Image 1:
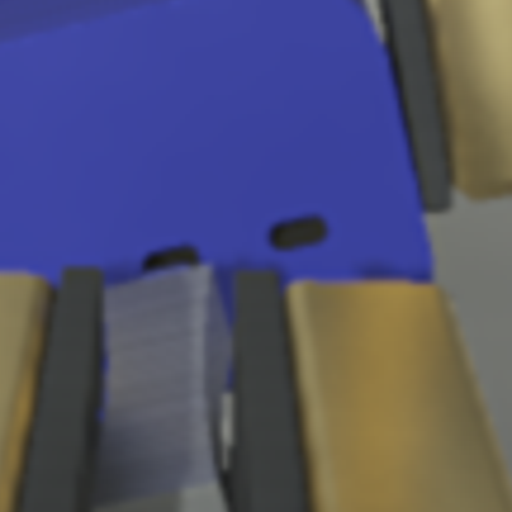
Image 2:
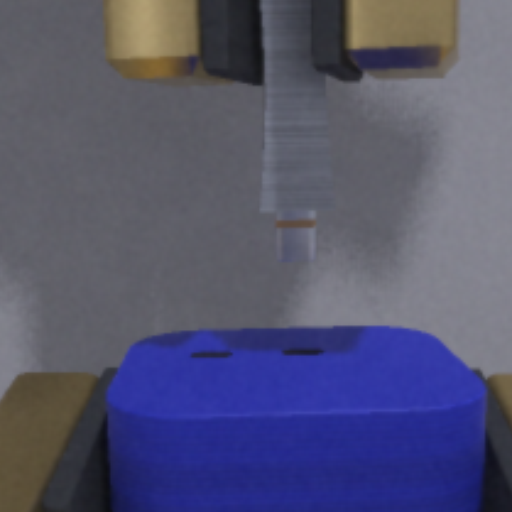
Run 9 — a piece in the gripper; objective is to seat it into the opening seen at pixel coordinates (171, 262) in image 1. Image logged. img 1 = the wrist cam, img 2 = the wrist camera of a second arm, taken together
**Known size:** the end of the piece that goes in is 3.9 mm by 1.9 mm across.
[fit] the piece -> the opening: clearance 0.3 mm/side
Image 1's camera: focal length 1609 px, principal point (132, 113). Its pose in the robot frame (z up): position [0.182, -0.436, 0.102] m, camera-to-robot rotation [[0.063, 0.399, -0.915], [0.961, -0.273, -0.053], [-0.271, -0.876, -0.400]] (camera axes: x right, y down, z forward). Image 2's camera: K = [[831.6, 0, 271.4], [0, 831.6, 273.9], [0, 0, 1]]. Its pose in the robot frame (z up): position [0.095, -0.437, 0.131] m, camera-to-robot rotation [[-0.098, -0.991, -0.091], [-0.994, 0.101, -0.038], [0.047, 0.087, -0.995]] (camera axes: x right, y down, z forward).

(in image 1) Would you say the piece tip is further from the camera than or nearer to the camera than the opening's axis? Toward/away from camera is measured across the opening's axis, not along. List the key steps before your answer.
Image 1: tip at (168, 281), opening at (171, 262)
Image 2: tip at (296, 260), opening at (303, 352)
Let g be the gap along the axis, d the offset away from image 1's camera, and s the offset to the right in image 1
s ≈ -0.1 mm
In image 1 it looks 1.2 mm out along the axis: 0.44 g + 0.9 d = 1.2
In image 2 it looks 9.1 mm out along the axis: 0.97 g + 0.25 d + 0.05 s = 9.1
Solving: g = 10.3 mm, d = -3.7 mm
So: nearer

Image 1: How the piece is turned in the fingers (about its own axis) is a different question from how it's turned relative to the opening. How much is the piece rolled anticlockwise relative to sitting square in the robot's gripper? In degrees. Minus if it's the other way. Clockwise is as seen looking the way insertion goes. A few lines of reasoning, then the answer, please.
Across its tip, its midline runs from (140, 287) to (197, 274)
Square in the fingers, that would run from (139, 280) to (198, 282)
So it's rolled about 16° anticlockwise
So: 16

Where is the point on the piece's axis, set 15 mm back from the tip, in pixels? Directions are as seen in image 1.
(166, 397)

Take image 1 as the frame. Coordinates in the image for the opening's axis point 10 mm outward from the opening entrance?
(169, 327)

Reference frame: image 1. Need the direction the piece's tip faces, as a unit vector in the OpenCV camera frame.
[0.03, -0.35, 0.93]

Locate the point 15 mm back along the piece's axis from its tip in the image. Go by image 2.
(294, 105)

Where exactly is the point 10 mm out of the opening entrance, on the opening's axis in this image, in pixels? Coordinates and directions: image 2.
(302, 258)

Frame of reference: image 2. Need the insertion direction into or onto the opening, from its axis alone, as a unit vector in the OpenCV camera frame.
[0.02, 0.99, 0.16]

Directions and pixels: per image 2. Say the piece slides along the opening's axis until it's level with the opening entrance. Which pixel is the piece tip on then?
(297, 361)

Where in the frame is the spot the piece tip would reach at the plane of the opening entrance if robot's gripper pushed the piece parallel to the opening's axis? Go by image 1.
(170, 217)
